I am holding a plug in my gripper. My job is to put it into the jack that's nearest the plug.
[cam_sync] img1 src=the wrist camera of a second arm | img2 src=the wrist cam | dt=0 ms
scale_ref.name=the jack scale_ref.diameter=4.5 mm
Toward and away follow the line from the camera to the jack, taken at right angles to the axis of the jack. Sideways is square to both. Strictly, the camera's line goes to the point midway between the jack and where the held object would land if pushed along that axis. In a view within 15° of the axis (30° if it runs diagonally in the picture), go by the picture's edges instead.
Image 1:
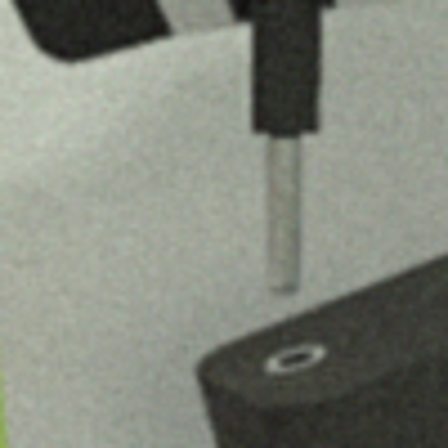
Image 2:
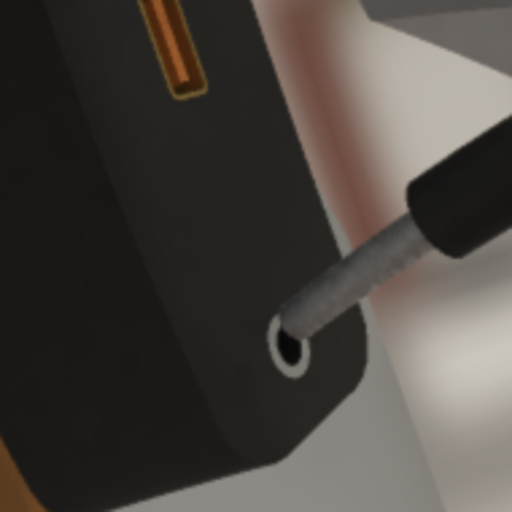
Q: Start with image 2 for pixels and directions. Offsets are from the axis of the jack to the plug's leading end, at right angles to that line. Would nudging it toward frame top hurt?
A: Yes
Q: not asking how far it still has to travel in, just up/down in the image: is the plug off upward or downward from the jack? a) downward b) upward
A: b
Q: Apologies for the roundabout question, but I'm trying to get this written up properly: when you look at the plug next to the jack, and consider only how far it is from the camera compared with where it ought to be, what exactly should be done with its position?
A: Move it farther from the camera
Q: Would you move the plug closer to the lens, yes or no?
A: No
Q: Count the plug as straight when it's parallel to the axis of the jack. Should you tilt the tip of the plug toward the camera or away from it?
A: toward
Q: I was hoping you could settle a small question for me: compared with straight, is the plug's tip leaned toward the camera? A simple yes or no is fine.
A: No
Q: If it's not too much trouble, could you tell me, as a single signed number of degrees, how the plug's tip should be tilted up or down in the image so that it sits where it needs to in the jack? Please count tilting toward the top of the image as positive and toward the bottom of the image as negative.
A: +16°
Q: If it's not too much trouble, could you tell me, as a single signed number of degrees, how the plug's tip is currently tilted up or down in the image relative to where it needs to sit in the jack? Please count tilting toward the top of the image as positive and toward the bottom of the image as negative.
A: -16°
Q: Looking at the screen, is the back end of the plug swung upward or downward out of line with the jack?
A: upward
